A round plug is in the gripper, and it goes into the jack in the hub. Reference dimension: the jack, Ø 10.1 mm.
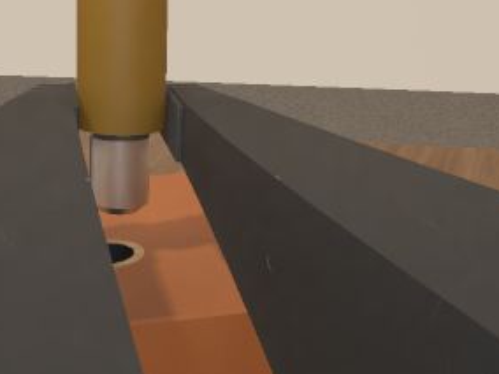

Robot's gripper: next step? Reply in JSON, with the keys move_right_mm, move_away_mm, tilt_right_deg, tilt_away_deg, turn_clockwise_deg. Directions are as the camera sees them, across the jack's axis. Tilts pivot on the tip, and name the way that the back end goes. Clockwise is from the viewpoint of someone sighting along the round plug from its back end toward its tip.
{"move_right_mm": -2.8, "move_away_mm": -3.2, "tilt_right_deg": -4, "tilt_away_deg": 0, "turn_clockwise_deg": 0}
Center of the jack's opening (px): (103, 253)
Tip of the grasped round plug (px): (118, 208)
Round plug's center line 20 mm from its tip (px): (120, 88)
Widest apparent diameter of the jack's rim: 61 px
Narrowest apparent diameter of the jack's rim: 22 px
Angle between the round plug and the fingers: 90 degrees
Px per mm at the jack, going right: 6.1
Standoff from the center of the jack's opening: 6.7 mm
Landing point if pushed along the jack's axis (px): (120, 246)
